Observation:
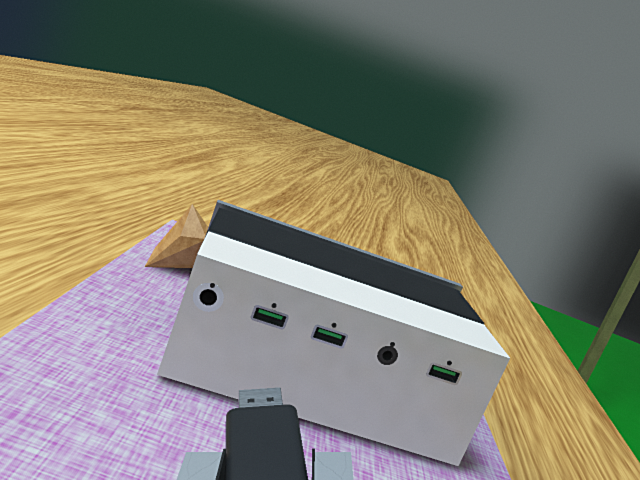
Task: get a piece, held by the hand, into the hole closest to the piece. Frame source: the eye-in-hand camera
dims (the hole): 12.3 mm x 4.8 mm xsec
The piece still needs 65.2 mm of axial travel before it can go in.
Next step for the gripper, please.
Tilt the piece's rear end 5° to the left and 5° toward the viewer, pivoting on its tip. Turn it 20° clockwise, as seen from its rear end. Shift the piece 1 mm to the right and 3 mm away from the viewer. Then guide it straight in.

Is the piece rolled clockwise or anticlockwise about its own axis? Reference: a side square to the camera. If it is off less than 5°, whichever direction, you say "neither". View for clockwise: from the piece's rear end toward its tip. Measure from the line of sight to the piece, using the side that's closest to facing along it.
neither
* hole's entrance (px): x=269, y=317
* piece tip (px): x=259, y=394
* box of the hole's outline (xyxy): [252, 306, 286, 327]
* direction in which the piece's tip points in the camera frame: [-0.13, -0.34, 0.93]
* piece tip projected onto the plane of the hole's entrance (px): x=267, y=310
